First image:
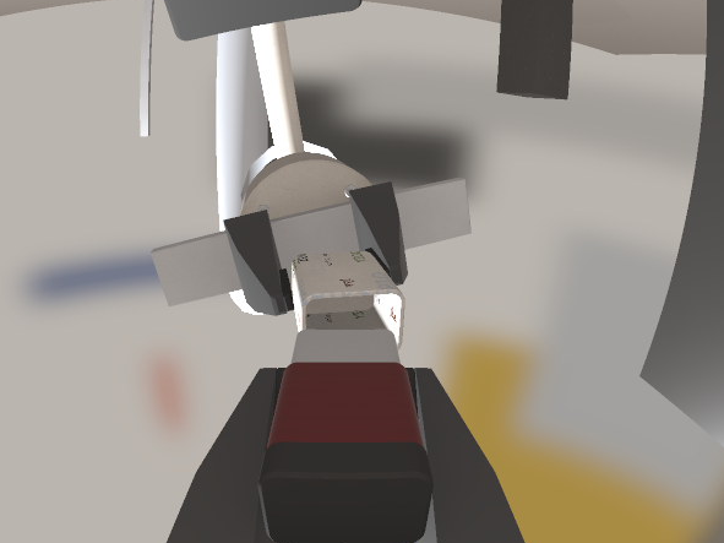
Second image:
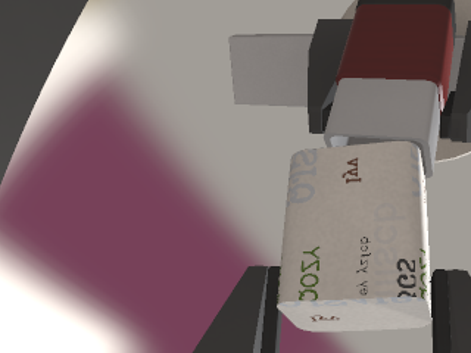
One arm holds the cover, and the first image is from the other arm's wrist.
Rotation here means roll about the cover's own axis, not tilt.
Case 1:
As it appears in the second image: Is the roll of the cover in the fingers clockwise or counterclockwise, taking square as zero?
Counterclockwise
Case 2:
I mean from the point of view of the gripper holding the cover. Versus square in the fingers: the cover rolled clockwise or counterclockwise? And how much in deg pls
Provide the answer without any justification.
Counterclockwise, 11 degrees
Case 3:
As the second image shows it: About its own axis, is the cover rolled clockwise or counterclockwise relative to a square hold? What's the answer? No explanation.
Counterclockwise
